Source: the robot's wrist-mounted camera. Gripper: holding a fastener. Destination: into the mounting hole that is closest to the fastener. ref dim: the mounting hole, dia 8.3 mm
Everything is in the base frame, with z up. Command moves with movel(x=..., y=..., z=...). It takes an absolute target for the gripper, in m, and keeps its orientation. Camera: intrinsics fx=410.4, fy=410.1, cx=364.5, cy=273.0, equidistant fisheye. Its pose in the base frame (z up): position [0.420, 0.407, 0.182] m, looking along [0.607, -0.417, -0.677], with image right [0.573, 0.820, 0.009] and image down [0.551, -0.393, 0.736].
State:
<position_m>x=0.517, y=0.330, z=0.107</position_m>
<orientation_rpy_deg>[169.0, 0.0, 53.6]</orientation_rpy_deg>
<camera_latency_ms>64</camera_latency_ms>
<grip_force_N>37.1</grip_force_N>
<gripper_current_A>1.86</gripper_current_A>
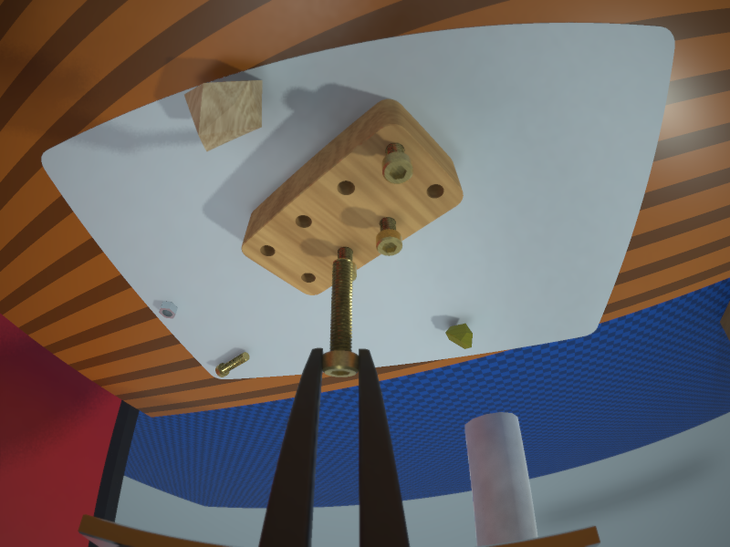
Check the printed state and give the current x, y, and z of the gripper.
x=0.517, y=0.330, z=0.107
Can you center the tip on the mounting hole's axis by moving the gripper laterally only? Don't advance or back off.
movel(x=0.514, y=0.332, z=0.107)
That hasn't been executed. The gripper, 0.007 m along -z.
movel(x=0.517, y=0.330, z=0.100)
